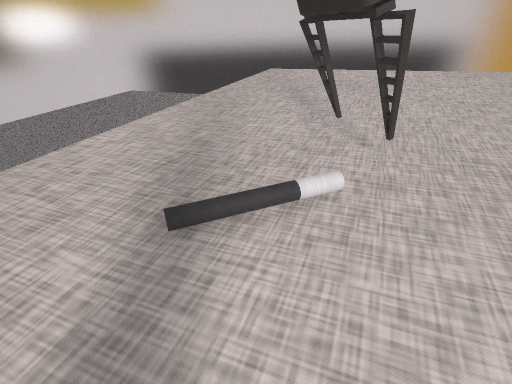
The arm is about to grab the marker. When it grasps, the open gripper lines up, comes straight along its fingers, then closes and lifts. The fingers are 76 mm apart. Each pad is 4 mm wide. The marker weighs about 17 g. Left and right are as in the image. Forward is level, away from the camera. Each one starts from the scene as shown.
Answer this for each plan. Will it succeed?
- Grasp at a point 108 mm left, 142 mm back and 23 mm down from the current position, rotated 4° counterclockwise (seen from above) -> No.
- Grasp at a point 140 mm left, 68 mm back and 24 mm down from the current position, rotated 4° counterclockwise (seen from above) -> No.
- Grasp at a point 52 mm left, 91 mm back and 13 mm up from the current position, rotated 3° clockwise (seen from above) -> No.
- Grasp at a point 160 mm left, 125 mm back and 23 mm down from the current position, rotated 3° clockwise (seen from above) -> Yes.
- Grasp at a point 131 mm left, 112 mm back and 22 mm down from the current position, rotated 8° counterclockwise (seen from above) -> Yes.
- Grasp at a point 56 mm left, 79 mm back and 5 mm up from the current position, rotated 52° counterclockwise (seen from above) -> No.
